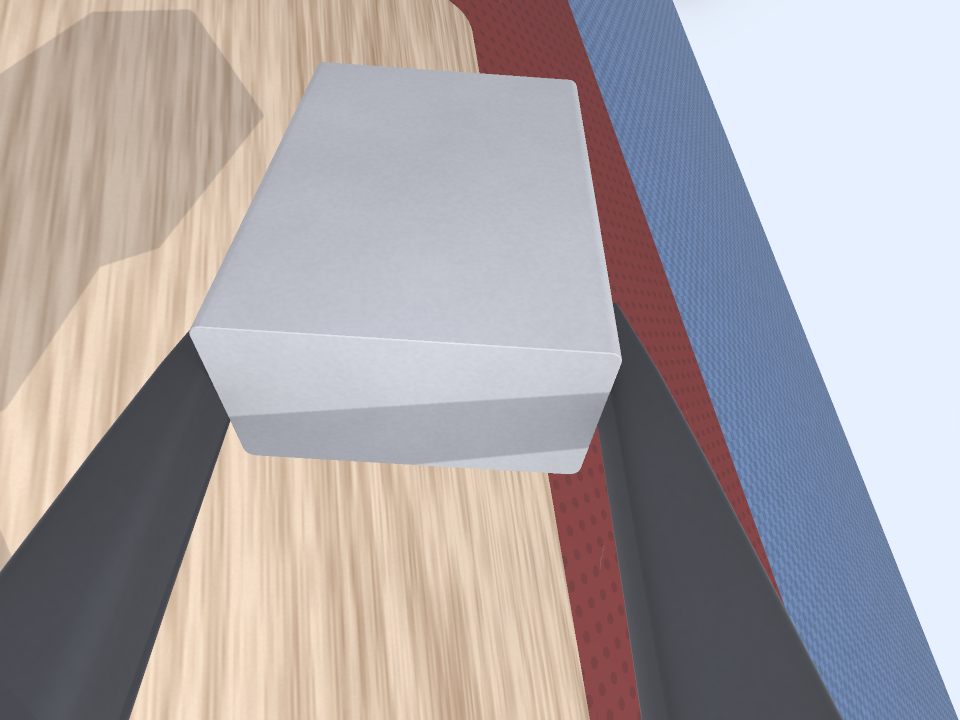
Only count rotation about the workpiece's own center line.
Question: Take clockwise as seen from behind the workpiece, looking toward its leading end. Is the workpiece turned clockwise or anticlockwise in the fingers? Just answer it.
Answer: Clockwise

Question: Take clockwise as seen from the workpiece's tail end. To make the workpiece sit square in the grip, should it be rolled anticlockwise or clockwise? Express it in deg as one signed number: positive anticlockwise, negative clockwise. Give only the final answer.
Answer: 2

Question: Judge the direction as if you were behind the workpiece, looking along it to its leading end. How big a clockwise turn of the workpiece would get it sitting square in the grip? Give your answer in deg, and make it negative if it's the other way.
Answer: -2

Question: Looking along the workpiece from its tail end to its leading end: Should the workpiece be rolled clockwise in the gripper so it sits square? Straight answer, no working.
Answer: No
